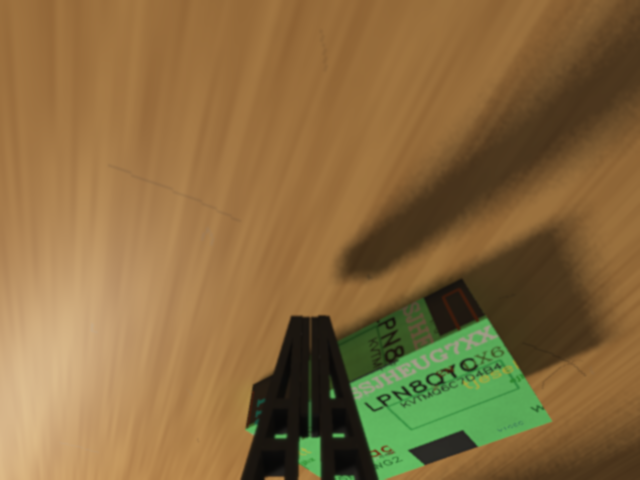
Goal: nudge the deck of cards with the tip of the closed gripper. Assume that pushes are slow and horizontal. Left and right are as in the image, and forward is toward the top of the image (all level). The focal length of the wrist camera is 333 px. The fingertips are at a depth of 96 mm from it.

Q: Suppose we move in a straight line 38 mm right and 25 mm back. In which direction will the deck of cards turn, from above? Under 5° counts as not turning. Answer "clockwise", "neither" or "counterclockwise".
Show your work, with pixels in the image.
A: The push goes from (310, 326) to (426, 379).
In the image, it goes mostly right.
The center of mass is at (394, 401). Projected to the push's height, it's at (395, 407).
The push's line passes above the center of mass.
Pushing right, above the center of mass, turns it clockwise.
Answer: clockwise
